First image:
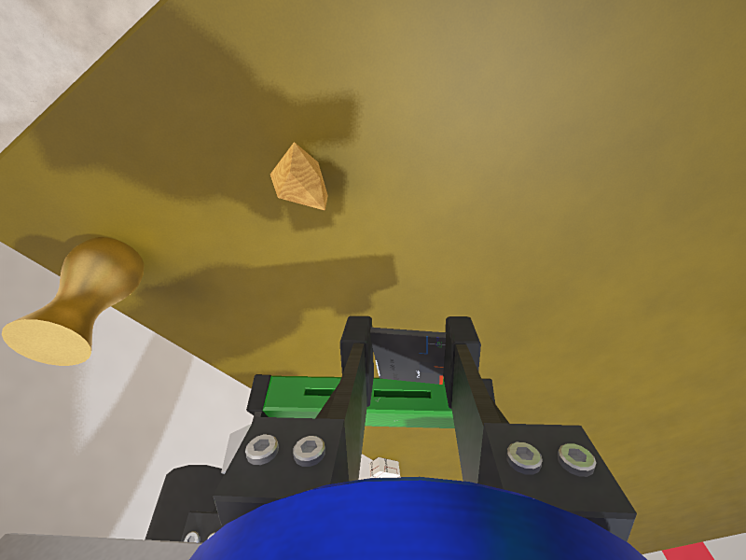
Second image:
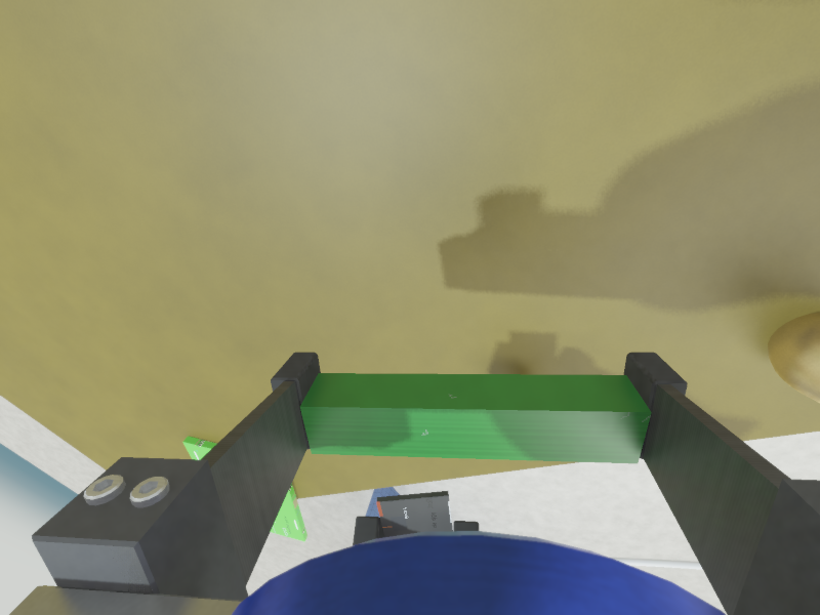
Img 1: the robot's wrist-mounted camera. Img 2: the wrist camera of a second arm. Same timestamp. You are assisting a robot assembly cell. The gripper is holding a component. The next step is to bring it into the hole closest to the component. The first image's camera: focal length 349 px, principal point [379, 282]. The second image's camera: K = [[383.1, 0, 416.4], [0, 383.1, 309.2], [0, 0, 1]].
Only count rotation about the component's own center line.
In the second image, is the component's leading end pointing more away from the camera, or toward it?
Toward
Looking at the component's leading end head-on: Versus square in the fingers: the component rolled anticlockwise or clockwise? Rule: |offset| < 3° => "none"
Anticlockwise
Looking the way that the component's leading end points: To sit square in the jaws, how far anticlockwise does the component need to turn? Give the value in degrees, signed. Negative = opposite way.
6.3
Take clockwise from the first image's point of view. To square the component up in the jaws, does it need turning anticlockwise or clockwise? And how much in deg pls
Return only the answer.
6.3° anticlockwise
